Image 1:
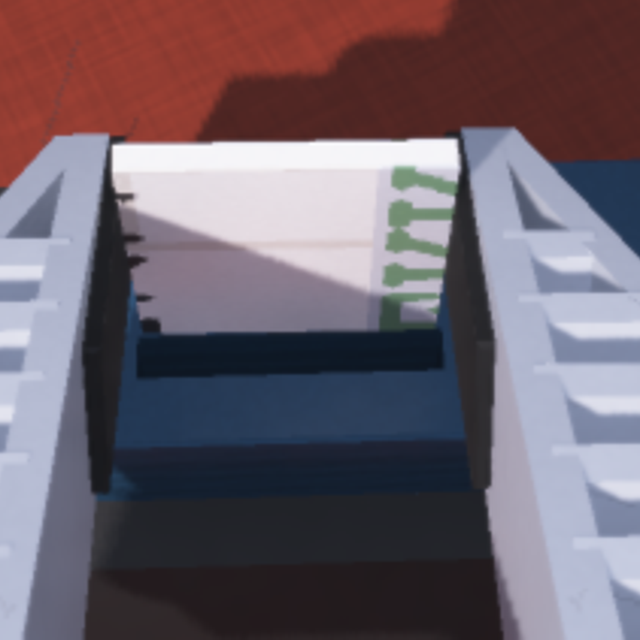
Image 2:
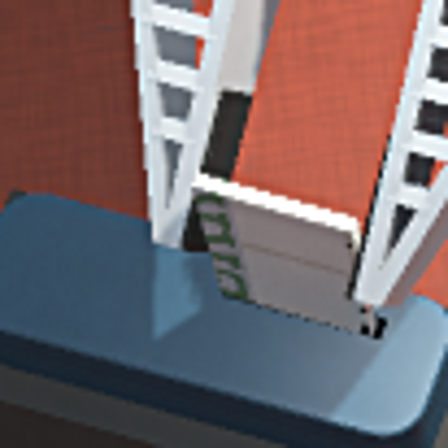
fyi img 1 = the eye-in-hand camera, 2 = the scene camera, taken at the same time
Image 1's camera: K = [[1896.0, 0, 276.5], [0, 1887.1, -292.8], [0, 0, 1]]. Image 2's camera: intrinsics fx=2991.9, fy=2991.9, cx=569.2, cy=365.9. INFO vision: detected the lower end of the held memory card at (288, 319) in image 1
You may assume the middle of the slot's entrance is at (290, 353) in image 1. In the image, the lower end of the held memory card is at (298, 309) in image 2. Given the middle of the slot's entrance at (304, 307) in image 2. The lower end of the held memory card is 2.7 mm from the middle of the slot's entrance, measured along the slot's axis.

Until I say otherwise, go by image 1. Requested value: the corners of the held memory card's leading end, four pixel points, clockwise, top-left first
(143, 309), (433, 305), (434, 330), (142, 334)
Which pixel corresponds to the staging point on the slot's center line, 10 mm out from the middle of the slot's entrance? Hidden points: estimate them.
(289, 306)
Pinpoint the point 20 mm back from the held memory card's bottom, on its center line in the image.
(286, 223)
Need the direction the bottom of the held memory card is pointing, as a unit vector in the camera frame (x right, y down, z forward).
[0.01, 0.62, 0.79]
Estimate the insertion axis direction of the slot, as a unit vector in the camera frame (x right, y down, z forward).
[0.01, 0.63, 0.77]
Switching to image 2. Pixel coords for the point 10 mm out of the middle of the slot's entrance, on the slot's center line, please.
(296, 276)
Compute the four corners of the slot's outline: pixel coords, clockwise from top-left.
(229, 275), (388, 319), (380, 339), (221, 295)
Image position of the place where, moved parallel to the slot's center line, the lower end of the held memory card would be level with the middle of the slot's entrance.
(300, 317)
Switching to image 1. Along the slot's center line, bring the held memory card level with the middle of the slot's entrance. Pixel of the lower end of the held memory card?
(288, 332)
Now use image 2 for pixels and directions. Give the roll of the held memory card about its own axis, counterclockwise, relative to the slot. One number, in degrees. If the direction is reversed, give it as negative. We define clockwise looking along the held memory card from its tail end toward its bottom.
-0.8
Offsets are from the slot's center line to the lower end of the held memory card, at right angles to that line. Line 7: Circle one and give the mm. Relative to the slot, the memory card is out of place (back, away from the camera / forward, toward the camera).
Forward, toward the camera, 1.5 mm
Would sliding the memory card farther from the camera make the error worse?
No
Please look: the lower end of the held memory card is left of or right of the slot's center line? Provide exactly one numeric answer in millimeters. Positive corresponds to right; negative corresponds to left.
-0.9
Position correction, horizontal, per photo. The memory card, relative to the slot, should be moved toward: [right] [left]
Right
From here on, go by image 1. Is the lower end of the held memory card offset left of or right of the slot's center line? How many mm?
0.1 mm left
